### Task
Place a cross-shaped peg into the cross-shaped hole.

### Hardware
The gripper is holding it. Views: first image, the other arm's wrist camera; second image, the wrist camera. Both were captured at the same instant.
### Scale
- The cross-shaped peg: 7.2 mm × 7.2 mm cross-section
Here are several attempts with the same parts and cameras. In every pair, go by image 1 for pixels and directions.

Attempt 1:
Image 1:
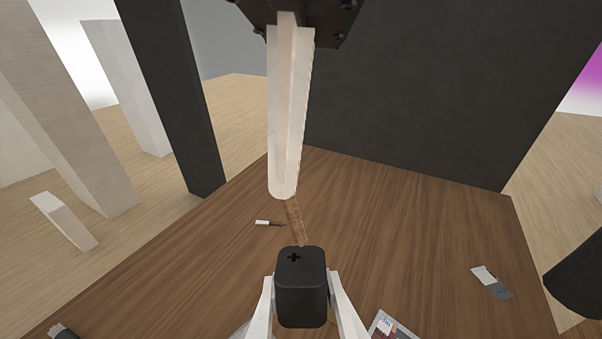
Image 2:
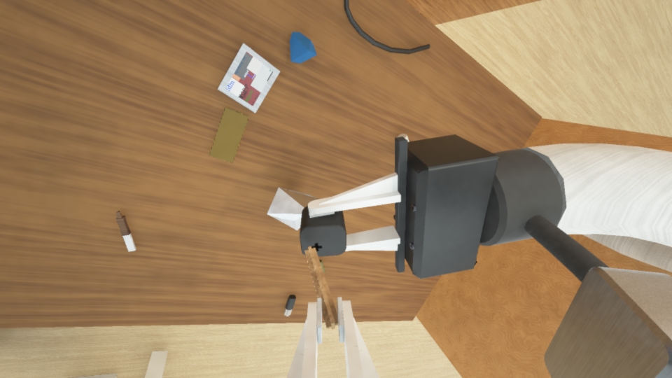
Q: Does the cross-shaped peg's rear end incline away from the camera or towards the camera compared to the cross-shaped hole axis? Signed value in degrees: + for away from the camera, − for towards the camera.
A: -14
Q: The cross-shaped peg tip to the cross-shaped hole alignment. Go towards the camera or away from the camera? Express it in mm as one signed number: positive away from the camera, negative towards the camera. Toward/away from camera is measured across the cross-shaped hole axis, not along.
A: -4
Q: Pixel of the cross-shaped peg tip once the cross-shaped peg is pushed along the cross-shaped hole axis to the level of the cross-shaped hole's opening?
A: (301, 252)
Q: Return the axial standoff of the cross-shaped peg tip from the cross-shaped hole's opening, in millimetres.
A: 7

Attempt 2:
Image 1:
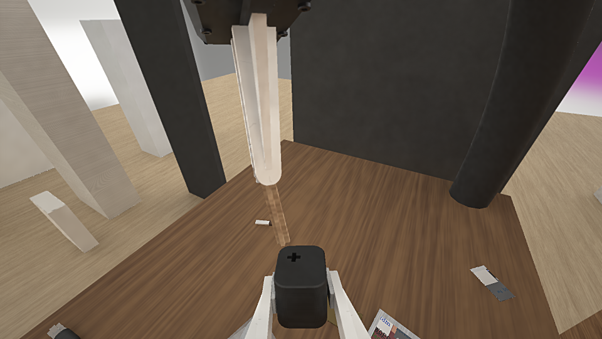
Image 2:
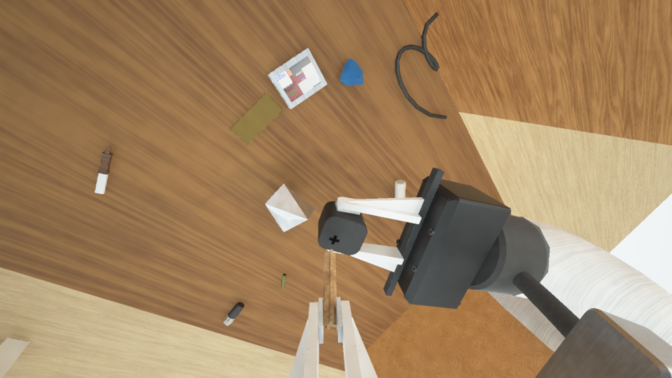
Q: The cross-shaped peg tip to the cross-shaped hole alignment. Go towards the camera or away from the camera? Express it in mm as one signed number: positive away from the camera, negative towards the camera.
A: -2
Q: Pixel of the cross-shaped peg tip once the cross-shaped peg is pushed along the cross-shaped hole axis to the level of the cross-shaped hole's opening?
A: (284, 255)
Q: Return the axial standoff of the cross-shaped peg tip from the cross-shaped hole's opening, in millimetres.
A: 9

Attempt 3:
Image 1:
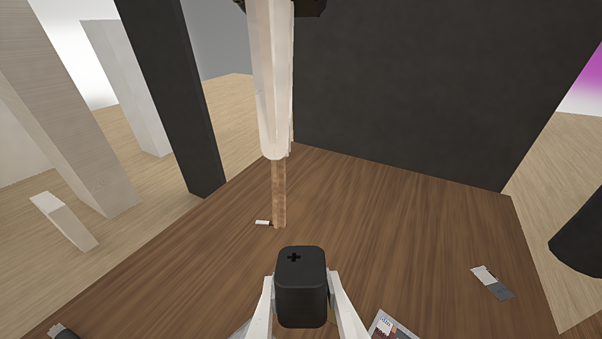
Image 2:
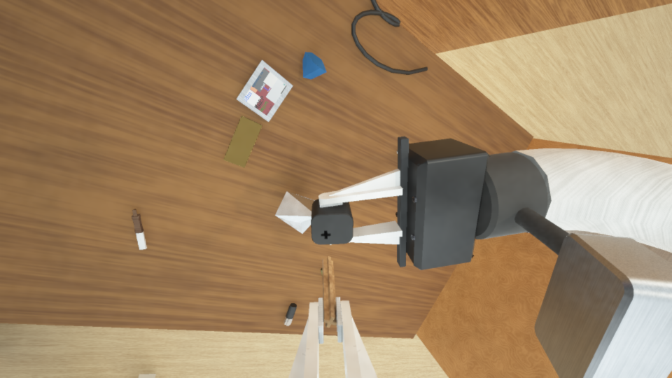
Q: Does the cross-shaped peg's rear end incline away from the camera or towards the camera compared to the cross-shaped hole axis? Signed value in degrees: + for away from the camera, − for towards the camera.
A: -1
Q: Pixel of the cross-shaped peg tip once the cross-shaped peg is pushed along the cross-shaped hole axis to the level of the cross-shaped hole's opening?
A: (281, 258)
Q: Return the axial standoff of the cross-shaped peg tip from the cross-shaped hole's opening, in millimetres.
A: 21
